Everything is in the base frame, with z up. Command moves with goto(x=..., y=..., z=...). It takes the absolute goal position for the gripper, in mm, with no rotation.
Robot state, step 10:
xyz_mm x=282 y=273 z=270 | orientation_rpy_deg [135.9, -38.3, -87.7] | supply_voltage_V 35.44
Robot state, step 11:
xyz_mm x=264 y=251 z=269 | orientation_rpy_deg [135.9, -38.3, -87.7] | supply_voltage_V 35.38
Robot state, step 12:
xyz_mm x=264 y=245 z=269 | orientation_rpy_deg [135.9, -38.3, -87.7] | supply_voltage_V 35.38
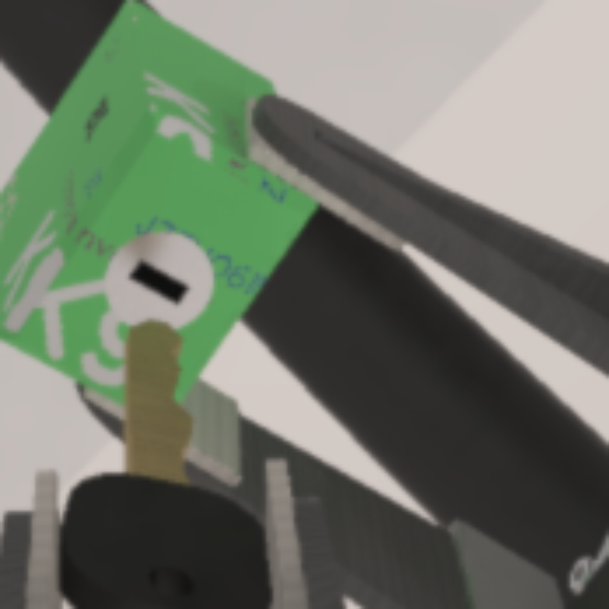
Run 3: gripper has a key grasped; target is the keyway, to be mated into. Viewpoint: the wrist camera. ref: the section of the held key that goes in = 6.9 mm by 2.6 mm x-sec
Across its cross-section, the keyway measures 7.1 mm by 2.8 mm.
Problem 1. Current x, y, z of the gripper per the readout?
x=264 y=245 z=269
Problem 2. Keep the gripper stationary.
goto(x=264, y=245, z=269)
